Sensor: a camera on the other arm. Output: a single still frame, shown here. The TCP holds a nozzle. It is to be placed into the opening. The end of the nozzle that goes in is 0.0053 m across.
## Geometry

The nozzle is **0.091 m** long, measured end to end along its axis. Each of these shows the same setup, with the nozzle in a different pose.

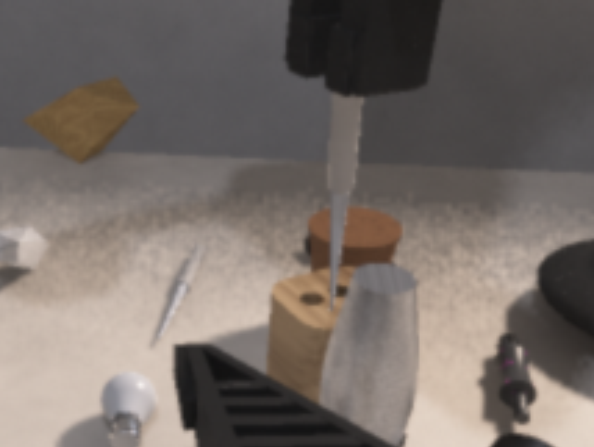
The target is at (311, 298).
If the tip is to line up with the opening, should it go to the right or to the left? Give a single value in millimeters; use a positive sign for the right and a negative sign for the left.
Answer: -6.9
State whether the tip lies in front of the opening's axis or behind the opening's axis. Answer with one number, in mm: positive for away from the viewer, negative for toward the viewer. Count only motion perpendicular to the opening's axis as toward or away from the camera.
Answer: -23.6
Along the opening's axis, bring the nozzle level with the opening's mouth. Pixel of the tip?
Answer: (328, 337)
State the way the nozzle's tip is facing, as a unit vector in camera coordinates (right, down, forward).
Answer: [0.10, 0.75, 0.66]
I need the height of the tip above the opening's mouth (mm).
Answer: 10.8

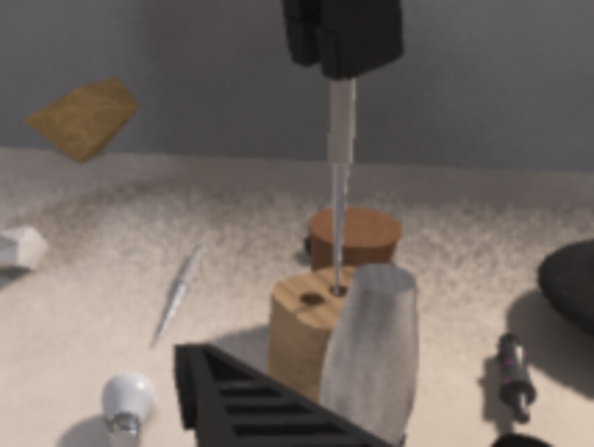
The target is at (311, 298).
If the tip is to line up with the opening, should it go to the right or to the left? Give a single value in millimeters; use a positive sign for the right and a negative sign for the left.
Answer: -8.5
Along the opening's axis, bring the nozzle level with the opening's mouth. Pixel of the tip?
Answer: (335, 298)
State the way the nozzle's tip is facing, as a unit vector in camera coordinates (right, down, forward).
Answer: [0.07, 0.92, 0.39]
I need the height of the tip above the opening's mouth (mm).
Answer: 1.6

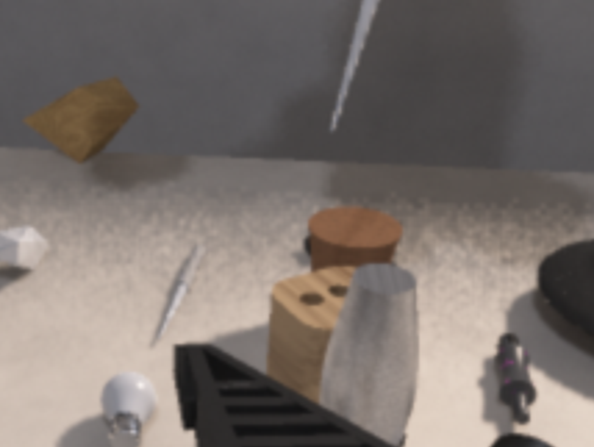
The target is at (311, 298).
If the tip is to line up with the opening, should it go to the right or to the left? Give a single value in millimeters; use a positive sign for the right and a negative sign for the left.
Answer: -1.0
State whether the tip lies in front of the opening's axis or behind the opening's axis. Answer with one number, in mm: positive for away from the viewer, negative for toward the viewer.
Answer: 7.1
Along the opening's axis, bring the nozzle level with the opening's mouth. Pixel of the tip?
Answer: (315, 289)
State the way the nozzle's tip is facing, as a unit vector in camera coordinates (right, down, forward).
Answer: [-0.20, 0.89, 0.40]
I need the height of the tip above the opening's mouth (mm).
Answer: 60.4

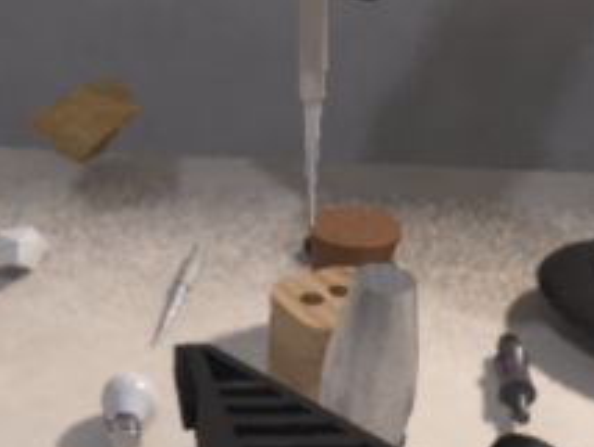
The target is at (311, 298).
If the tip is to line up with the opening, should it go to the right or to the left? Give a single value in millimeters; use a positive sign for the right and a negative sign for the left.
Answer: 2.6
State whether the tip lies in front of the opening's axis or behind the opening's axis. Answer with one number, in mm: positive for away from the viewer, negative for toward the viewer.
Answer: 4.0
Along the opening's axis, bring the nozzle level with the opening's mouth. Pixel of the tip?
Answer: (305, 292)
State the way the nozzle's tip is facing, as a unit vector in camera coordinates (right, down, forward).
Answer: [0.12, 0.77, 0.62]
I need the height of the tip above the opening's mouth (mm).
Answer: 27.1

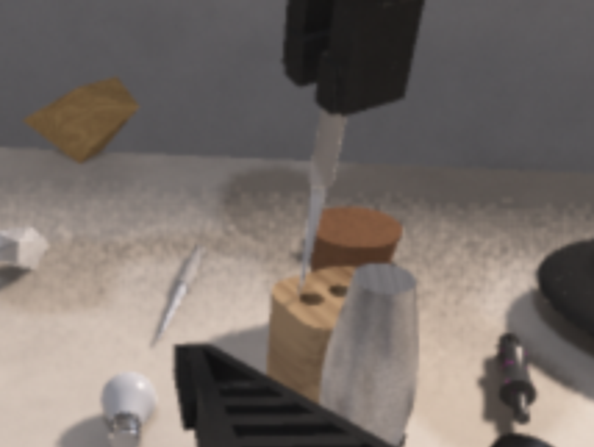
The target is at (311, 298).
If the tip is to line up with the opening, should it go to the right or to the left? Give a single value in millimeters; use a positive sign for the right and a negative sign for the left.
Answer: 4.5
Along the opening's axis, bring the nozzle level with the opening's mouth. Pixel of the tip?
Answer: (298, 297)
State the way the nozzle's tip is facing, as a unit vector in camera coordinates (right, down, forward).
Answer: [-0.01, 0.75, 0.67]
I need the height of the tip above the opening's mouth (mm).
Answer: 1.4

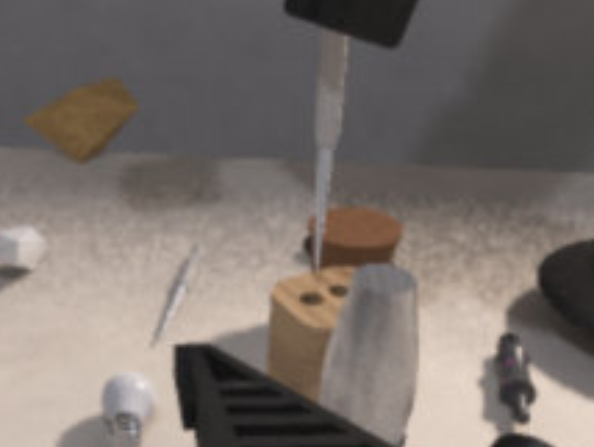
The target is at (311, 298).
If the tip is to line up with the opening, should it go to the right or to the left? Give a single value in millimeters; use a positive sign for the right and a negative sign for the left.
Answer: -0.5
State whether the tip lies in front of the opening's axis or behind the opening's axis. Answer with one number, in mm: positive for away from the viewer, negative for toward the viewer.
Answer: -3.3
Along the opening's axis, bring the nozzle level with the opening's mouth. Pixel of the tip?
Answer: (312, 303)
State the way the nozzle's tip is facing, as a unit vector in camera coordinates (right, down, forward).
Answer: [0.04, 0.85, 0.53]
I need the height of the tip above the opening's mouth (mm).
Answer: 13.2

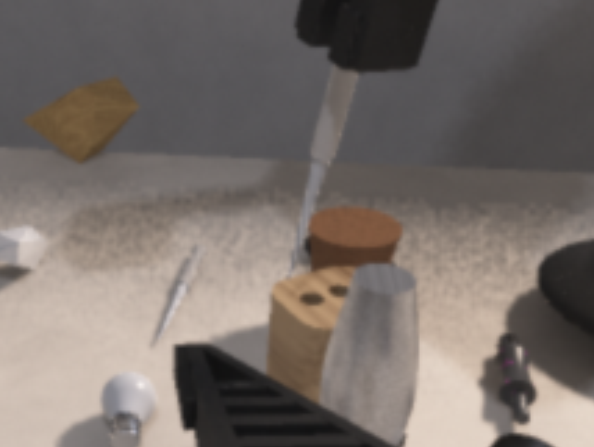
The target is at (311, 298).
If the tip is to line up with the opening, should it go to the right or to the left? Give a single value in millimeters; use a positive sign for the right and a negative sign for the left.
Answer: 8.6
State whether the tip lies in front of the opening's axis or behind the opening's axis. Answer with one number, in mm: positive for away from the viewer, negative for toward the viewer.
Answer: -5.3
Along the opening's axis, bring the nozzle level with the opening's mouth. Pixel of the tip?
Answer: (286, 304)
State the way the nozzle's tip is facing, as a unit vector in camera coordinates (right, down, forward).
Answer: [-0.11, 0.79, 0.61]
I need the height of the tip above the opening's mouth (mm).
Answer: 10.5

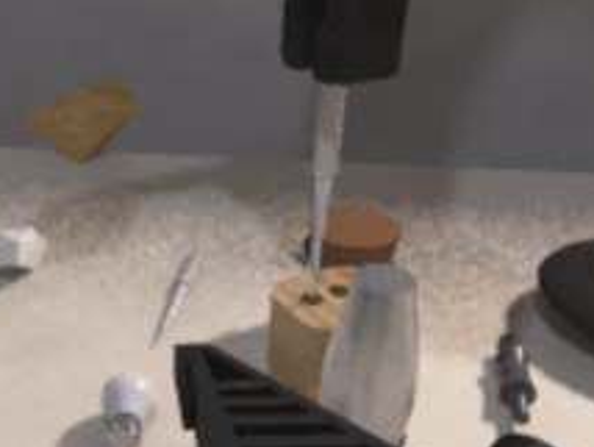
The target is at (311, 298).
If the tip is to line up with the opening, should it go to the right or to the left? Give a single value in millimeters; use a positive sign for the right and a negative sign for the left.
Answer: 0.0
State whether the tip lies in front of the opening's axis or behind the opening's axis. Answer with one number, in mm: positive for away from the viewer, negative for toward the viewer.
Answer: 0.0
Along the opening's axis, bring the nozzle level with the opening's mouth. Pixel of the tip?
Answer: (311, 298)
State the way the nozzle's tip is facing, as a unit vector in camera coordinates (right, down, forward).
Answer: [0.02, 0.85, 0.52]
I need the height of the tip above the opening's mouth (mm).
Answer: 0.7
